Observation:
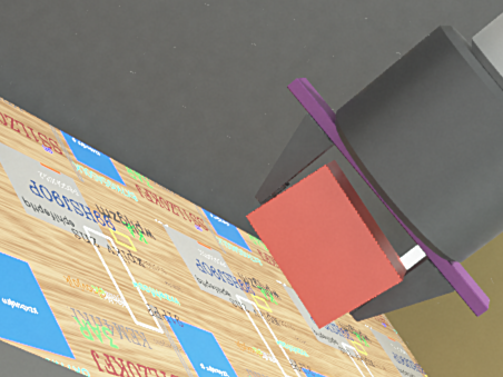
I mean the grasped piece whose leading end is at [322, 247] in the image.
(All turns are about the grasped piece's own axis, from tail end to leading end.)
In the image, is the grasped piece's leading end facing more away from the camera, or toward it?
Toward

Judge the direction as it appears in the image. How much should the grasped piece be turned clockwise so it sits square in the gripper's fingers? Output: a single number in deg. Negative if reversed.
-6

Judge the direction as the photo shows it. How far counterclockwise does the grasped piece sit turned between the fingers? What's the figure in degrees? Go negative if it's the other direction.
-6
